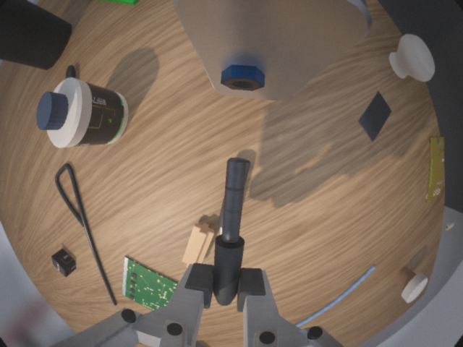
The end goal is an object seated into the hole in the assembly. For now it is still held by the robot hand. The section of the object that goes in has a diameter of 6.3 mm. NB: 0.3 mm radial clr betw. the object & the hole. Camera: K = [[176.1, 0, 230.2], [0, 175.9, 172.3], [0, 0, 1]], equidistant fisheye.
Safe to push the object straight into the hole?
Yes. It's lined up and straight, so guide it straight in.

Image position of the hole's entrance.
(242, 84)

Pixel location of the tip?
(237, 158)

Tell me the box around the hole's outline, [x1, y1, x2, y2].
[232, 81, 253, 87]

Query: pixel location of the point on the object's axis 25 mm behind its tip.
(231, 228)

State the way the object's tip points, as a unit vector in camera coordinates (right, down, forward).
[0.08, -0.98, -0.17]

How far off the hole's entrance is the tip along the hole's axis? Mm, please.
24.3 mm

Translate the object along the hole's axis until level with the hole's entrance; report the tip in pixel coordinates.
(242, 84)
